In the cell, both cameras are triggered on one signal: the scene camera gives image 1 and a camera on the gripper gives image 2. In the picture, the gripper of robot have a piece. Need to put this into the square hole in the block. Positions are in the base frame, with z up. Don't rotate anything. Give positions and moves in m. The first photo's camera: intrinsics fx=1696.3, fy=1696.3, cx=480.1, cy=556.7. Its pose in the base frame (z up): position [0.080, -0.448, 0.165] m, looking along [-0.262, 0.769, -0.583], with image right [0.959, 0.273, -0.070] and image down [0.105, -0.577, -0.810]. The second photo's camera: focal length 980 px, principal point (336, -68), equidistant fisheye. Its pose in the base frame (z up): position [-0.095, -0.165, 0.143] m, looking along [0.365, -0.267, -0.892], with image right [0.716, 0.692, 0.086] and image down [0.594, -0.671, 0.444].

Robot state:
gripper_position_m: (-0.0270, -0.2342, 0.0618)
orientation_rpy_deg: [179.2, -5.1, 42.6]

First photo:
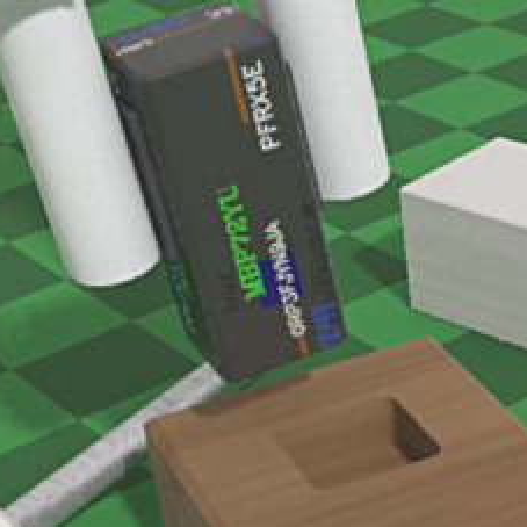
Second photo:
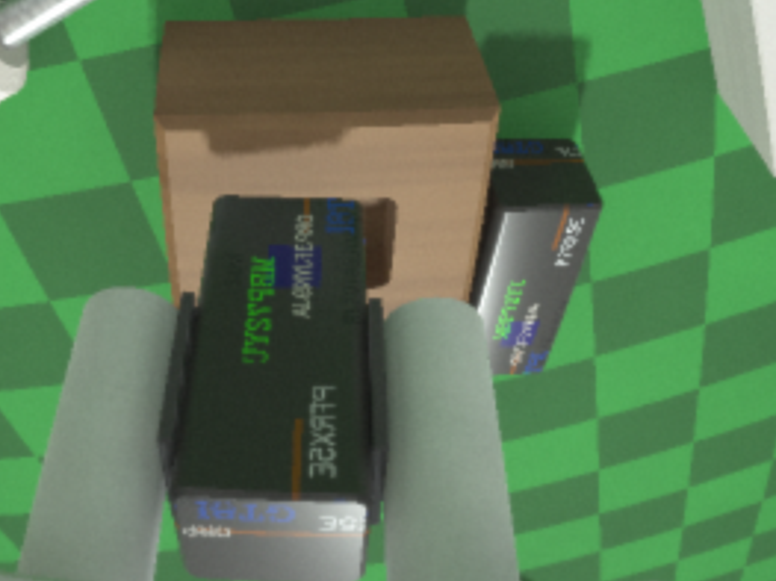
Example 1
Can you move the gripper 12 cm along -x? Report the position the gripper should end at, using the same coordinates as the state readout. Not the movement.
(-0.1470, -0.2342, 0.0618)
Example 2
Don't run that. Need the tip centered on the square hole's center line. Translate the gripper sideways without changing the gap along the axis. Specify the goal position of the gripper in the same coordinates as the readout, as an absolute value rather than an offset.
(-0.0121, -0.2396, 0.0618)
